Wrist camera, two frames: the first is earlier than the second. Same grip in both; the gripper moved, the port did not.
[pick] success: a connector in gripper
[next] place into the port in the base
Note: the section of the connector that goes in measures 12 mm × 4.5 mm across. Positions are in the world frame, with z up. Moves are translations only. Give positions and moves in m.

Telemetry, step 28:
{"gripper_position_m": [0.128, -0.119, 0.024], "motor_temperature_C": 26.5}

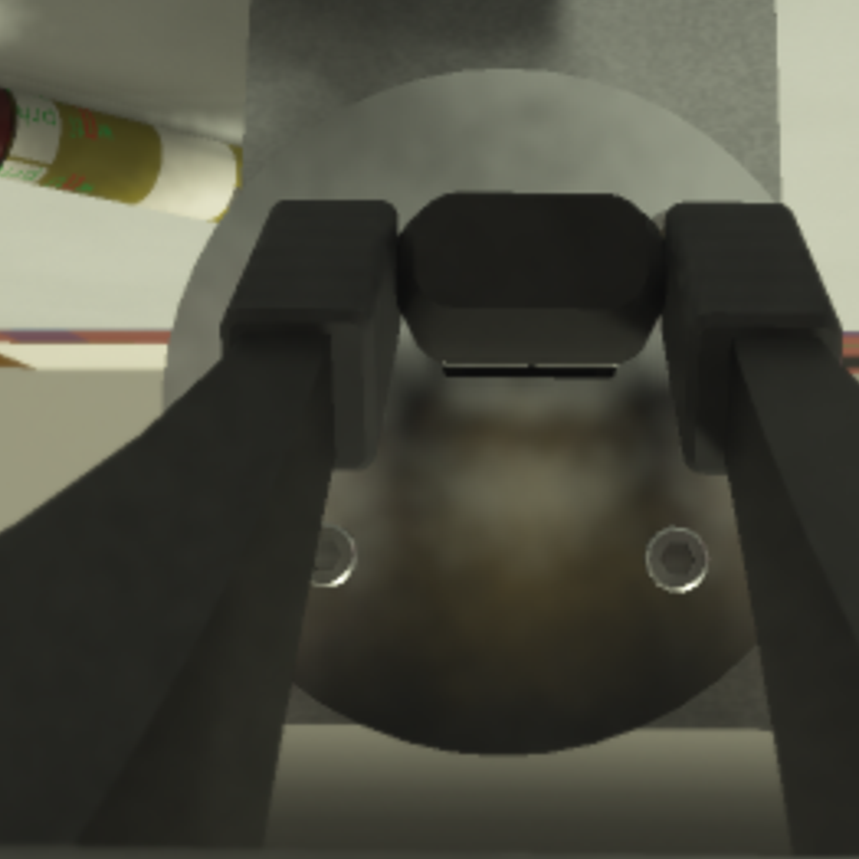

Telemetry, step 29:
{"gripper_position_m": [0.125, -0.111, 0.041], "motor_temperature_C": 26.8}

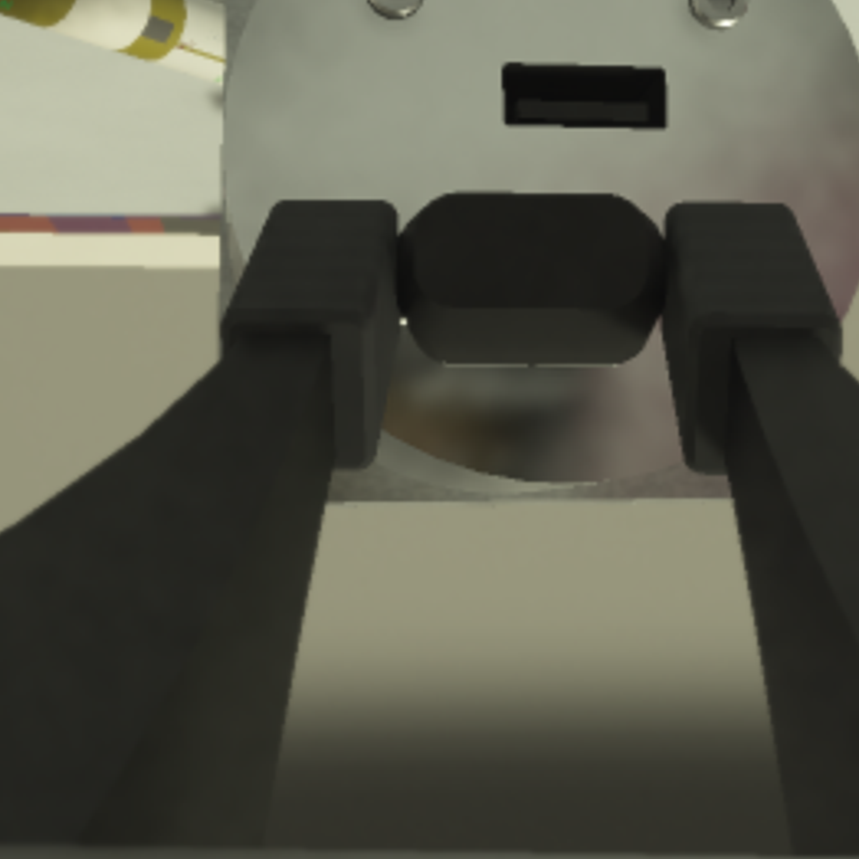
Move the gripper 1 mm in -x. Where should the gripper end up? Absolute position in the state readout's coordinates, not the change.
[0.124, -0.111, 0.041]
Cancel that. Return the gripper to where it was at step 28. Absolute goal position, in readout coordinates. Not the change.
[0.128, -0.119, 0.024]
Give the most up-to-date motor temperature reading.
26.8 C
